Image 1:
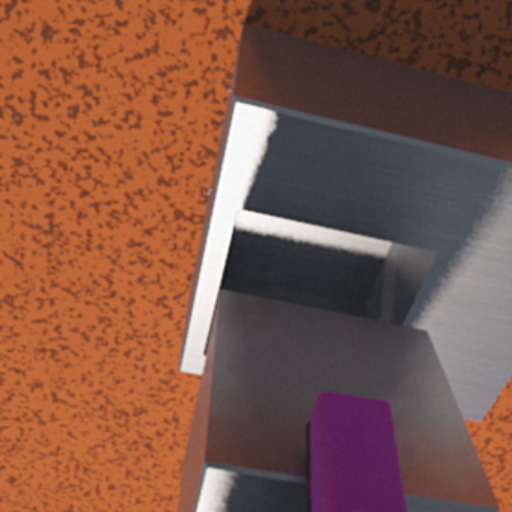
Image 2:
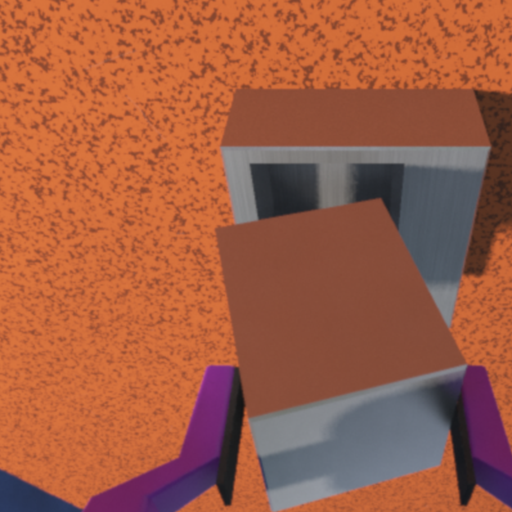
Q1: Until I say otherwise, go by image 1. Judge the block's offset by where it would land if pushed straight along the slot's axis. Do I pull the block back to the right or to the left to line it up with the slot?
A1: right
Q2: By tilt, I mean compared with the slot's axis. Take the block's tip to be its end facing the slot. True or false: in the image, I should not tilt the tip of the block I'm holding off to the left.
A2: True
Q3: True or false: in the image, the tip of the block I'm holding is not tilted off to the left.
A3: False
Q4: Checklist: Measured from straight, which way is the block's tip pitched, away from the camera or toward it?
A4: The tip is pitched 15° away from the camera.
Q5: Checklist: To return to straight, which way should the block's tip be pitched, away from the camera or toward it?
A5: The tip should be pitched 15° toward the camera.
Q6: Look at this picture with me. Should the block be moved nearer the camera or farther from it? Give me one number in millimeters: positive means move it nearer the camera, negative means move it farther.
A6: +5.9 mm
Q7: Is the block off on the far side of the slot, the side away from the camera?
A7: Yes
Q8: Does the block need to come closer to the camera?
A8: Yes.
